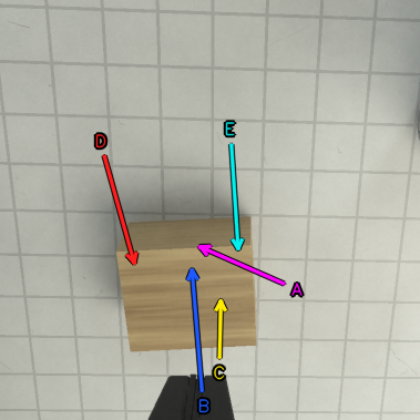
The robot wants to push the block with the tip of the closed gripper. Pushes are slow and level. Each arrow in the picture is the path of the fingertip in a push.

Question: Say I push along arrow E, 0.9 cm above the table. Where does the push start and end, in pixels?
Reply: From (231, 144) to (238, 248)

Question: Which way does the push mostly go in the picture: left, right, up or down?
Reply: down

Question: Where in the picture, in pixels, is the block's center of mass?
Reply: (191, 282)

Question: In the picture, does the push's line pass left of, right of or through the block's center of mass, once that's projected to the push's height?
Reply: Right of it

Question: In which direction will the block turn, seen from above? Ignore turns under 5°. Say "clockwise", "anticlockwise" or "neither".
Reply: clockwise
